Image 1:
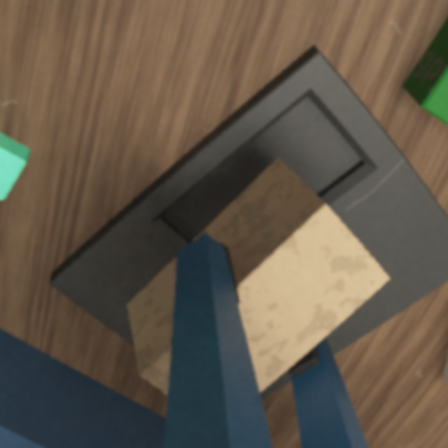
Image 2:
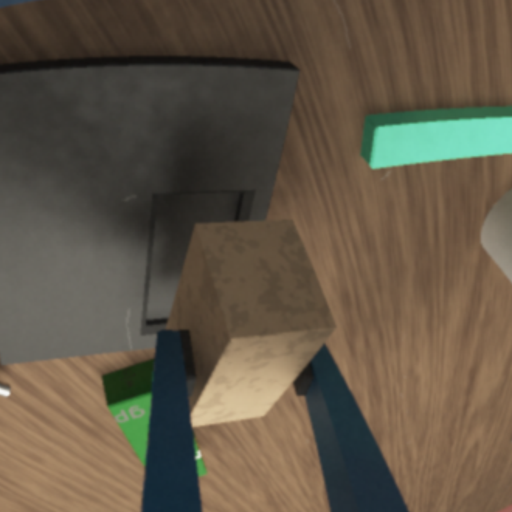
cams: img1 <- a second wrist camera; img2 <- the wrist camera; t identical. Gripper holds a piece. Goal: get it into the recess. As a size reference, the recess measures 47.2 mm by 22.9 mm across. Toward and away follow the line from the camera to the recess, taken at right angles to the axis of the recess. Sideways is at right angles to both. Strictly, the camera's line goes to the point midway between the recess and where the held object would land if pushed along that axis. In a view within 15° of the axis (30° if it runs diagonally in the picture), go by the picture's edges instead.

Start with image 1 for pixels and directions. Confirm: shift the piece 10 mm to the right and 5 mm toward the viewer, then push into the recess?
Not yet. Tilt the piece's tail end 11 degrees to the left and 7 degrees away from the viewer, pivoting on its leading end. Then make that move, and guide it straight in.

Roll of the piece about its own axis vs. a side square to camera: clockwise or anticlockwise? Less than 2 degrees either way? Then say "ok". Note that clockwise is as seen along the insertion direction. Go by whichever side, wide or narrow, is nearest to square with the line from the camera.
anticlockwise
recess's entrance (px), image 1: [263, 194]
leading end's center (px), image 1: [233, 262]
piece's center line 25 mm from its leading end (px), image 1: [265, 322]
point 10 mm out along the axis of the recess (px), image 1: [268, 216]
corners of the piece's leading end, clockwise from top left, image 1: [126, 304], [277, 157], [338, 222], [193, 355]
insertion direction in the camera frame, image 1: [0.09, -0.65, 0.76]
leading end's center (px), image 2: [220, 283]
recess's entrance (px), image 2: [193, 268]
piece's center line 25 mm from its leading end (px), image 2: [248, 377]
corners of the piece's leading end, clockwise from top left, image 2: [194, 223], [292, 219], [238, 327], [163, 335]
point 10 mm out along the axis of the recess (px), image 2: [203, 293]
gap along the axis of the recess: 18 mm
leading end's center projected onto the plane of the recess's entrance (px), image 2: [200, 237]
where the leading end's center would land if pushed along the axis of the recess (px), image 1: [228, 219]

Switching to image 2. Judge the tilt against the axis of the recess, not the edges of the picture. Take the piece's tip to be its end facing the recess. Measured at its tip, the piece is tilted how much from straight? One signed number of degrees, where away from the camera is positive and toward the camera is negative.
-12°

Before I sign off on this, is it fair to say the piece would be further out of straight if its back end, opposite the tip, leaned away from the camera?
Yes
